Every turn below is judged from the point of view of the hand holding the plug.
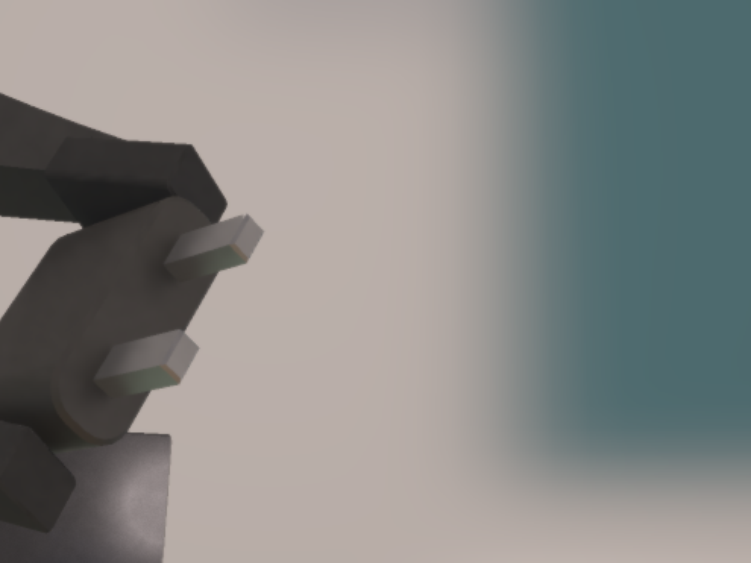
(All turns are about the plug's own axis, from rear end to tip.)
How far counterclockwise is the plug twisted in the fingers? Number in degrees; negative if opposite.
+4
